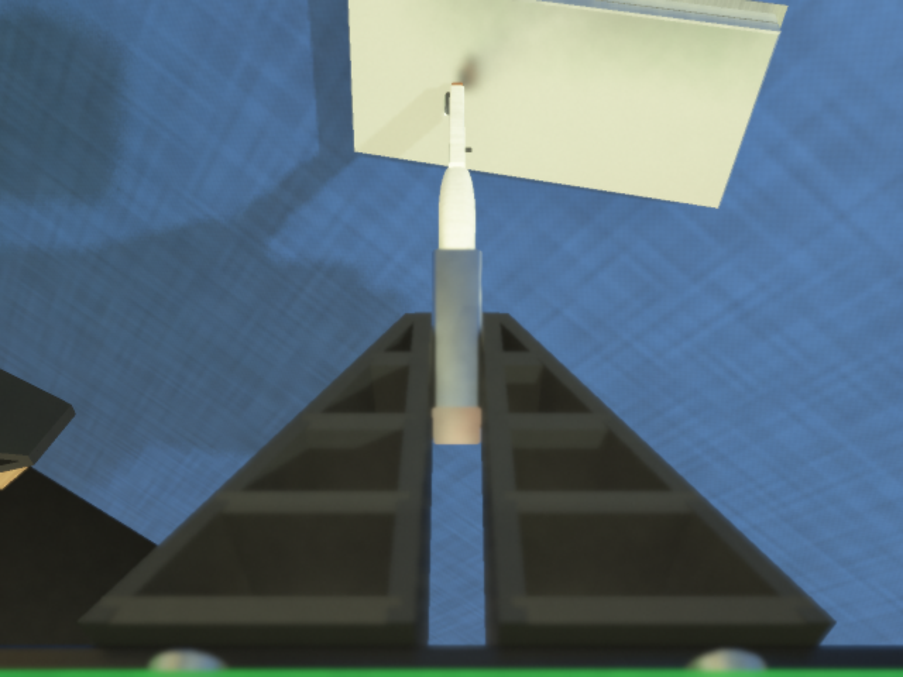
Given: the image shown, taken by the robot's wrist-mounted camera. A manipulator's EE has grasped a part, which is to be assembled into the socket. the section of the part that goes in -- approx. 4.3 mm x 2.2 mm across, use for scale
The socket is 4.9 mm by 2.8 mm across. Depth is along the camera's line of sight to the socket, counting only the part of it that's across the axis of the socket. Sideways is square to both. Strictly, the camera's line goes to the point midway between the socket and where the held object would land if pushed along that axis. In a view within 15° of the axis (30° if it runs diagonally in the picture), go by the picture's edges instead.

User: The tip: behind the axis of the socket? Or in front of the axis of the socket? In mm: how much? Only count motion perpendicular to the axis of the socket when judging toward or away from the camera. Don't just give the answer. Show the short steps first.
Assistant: Tip at [456, 92], socket at [451, 104]
Gap along the axis ≈ 2.8 mm
Pushed straight in, it lands at [459, 86]
Its miss has a component of 20.0 px toward the viewer
Scale that way ≈ 4.59 px/mm
Offset = 20.0 / 4.59 = 4.4 mm
Answer: 4.4 mm in front
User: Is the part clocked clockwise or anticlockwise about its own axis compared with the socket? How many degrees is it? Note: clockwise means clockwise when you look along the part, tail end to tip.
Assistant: 3 degrees anticlockwise
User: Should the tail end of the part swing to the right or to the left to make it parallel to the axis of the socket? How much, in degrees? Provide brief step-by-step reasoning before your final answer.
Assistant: Tip at [456, 92]
50 mm back along its center line: [456, 244]
If it were straight, that would be at [389, 234]
The difference has a component of 65.3 px to the right
At about 6.79 px/mm, that's 65.3 / 6.79 = 9.6 mm
Its tail end leans asin(9.6 / 50) = 11° that way, so its tip points to the left
Answer: 11 degrees left
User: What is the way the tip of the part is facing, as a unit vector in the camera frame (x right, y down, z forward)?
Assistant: [0.00, -0.69, 0.73]
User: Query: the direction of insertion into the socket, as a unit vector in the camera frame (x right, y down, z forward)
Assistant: [0.20, -0.65, 0.73]
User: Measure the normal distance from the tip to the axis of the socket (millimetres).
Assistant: 4.4
